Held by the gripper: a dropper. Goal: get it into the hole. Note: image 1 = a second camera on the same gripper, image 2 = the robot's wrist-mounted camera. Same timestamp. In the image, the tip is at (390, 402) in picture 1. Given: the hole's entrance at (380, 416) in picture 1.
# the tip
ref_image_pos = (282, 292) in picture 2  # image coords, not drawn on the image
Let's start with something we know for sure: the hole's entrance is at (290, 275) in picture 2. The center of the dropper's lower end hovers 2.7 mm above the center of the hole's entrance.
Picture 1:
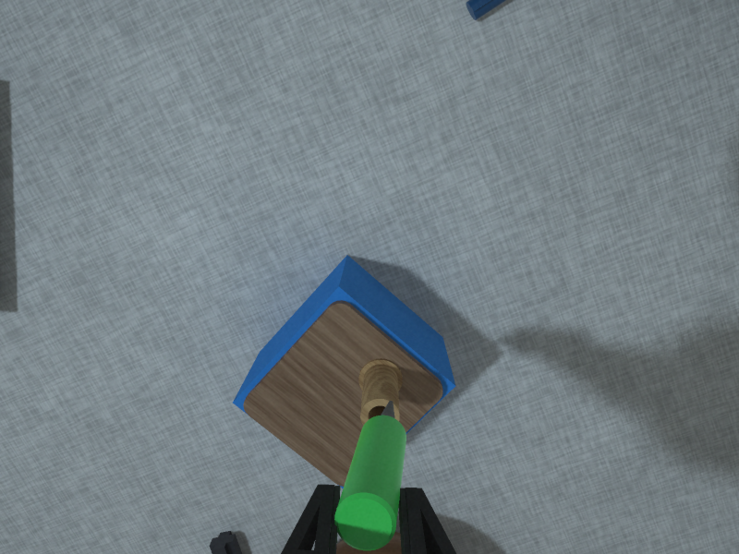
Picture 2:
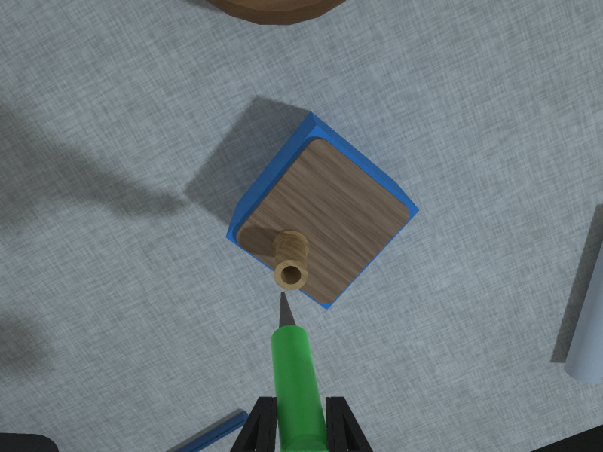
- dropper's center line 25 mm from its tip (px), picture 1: (385, 427)
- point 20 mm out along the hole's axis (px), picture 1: (379, 443)
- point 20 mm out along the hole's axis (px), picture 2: (291, 295)
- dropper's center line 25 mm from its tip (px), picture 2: (287, 327)
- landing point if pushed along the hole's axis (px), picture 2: (282, 290)
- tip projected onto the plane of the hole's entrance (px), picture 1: (390, 399)
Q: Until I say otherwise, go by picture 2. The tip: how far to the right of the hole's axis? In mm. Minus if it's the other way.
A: -3.7
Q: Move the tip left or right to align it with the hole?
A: right
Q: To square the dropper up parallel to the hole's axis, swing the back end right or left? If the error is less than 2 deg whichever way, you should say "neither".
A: left
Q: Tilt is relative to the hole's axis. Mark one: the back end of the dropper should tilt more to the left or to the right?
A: left
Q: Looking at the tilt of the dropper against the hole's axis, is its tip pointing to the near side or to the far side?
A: near side
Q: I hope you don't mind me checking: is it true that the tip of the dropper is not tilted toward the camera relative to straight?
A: No
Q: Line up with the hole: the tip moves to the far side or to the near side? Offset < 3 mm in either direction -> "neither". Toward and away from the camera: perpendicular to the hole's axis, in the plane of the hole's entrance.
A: near side
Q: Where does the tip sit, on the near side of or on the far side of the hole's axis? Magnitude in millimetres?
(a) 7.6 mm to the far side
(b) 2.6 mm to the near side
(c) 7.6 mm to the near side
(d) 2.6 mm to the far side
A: a
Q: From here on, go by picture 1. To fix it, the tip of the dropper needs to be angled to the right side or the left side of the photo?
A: It needs to be angled to the left side.
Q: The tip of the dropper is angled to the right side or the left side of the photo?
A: It is angled to the right side.
